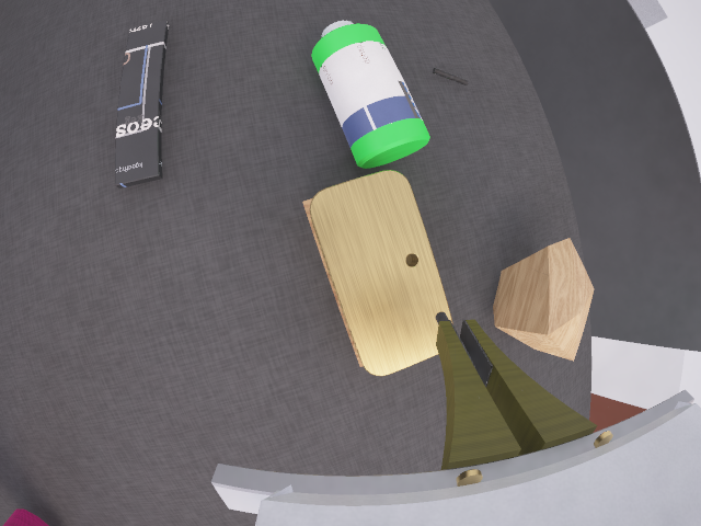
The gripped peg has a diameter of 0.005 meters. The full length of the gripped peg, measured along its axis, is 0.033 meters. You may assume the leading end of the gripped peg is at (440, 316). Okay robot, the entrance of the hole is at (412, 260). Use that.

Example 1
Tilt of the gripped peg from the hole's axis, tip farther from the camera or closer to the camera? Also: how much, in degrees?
Unclear from this view: somewhere between 17° closer and 18° farther. A closer look or another angle would help.

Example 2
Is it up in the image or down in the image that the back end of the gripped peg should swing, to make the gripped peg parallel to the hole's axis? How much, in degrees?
Hard to tell from this view: somewhere between 30° up and 3° down. A closer look or another angle would help.

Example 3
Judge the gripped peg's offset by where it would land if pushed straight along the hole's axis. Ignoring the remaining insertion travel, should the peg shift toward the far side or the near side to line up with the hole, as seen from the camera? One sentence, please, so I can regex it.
It should shift toward the near side.
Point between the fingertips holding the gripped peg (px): (454, 331)
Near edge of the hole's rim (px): (406, 258)
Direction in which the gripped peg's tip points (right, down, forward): [0.00, -0.31, 0.95]
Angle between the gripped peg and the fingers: 0°
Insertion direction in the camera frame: [-0.12, -0.02, 0.99]
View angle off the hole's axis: 18°
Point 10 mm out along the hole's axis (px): (418, 260)
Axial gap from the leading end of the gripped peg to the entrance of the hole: 29 mm
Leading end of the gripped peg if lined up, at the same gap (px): (432, 262)
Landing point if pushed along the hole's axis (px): (419, 304)
